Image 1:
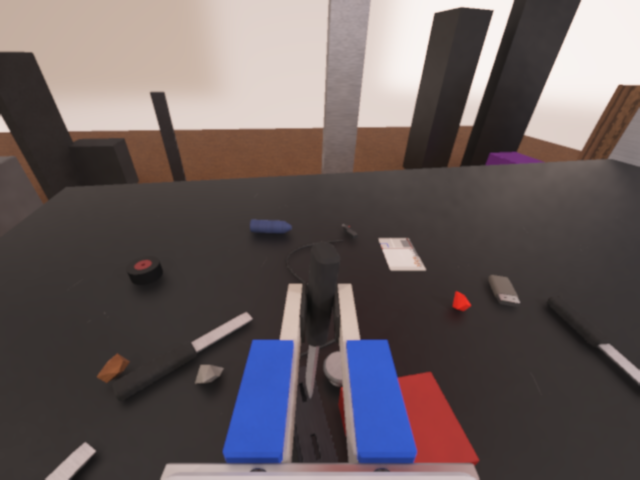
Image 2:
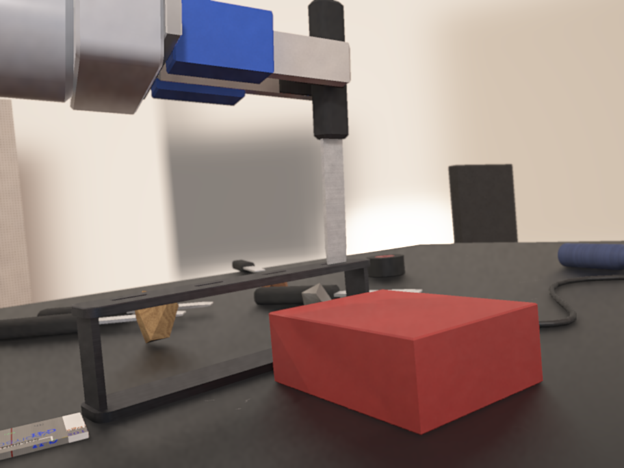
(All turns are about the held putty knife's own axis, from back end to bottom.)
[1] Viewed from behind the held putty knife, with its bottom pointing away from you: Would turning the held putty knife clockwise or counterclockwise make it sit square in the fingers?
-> clockwise
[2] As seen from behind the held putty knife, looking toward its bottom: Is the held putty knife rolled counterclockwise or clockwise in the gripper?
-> counterclockwise
